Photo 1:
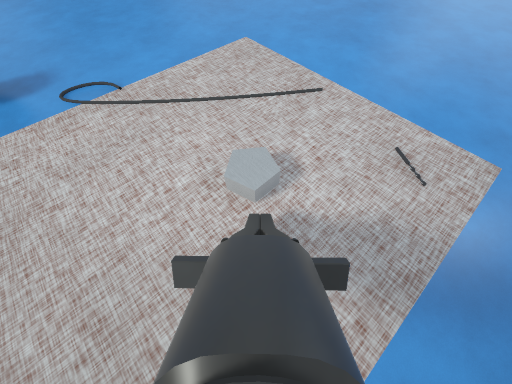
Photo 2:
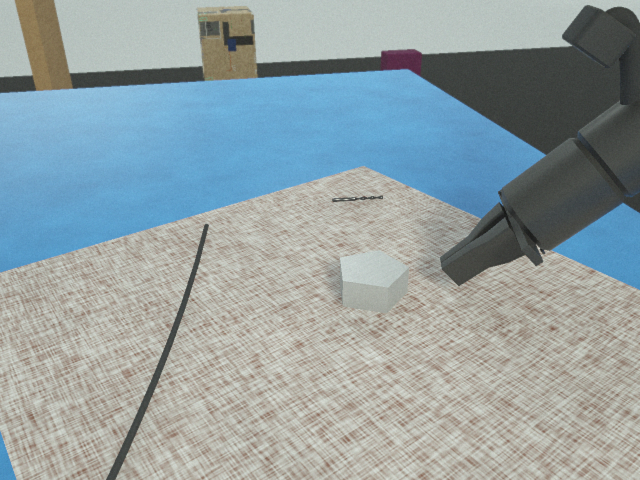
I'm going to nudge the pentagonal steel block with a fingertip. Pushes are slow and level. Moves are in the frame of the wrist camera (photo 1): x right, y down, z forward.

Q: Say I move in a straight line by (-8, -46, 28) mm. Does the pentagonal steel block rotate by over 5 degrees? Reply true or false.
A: false

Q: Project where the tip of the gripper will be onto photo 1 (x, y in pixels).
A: (251, 172)

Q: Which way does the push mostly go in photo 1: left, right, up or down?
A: up

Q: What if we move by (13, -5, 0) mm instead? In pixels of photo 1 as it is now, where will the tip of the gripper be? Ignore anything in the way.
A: (276, 218)

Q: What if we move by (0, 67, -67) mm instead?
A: (262, 382)
